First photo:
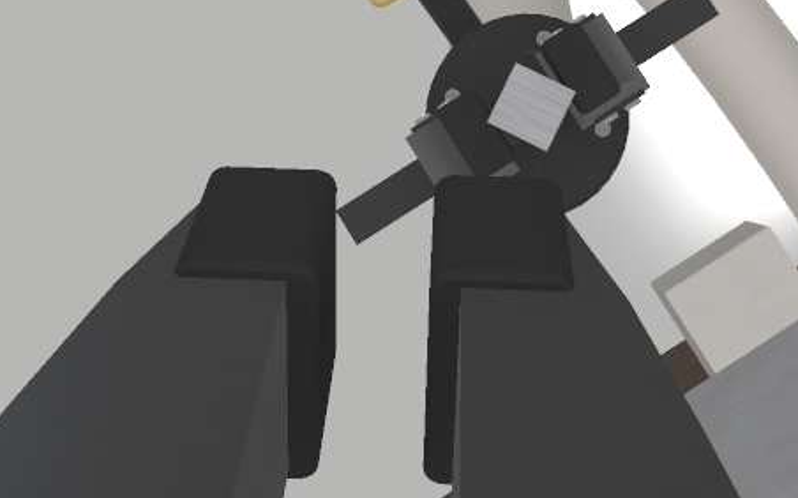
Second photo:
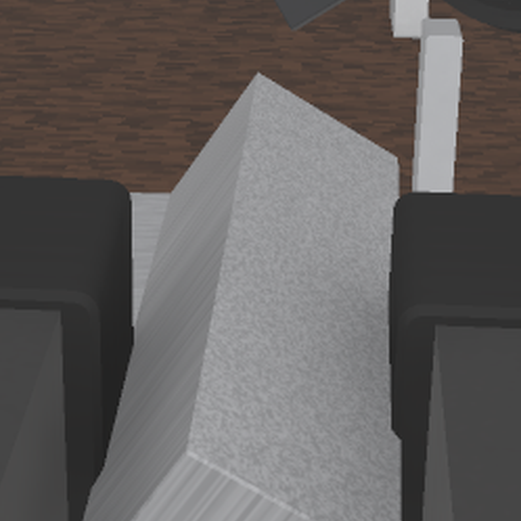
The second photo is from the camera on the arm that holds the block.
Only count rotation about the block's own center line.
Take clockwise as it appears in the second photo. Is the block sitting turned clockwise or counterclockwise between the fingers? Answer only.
clockwise
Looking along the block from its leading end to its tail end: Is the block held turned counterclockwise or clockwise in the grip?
counterclockwise
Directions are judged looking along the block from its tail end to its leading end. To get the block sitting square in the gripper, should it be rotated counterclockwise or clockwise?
counterclockwise
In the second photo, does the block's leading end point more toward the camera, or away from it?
away
